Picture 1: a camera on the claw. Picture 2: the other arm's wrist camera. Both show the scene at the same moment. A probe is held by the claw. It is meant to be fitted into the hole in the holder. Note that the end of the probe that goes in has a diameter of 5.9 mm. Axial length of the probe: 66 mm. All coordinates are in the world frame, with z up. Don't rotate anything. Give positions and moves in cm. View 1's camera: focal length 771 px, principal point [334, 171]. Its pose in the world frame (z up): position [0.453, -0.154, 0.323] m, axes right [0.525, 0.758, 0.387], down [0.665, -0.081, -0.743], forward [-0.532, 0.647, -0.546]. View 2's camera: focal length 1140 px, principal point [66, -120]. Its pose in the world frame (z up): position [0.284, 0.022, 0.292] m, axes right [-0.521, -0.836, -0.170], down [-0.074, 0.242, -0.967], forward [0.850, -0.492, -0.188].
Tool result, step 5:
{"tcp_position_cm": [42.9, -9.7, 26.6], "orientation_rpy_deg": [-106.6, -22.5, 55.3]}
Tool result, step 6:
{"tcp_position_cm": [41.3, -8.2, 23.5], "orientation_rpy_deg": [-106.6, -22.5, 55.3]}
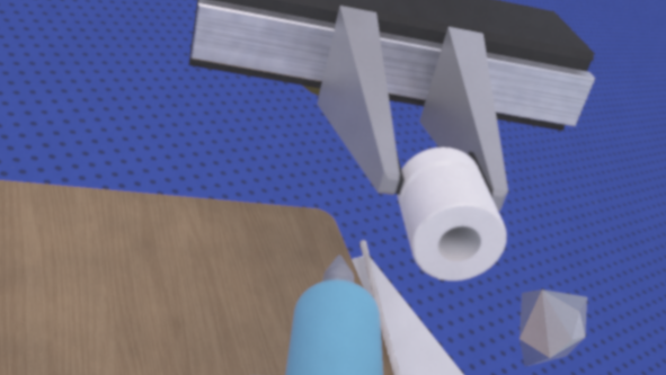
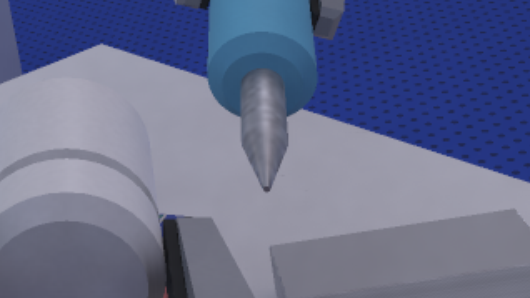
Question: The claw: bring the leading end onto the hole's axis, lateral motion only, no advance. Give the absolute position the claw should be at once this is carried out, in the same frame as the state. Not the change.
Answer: [42.4, -6.3, 24.5]

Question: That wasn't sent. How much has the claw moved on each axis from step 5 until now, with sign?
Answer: [-1.6, 1.5, -3.1]

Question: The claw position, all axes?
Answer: [41.3, -8.2, 23.5]

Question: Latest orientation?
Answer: [-106.6, -22.5, 55.3]
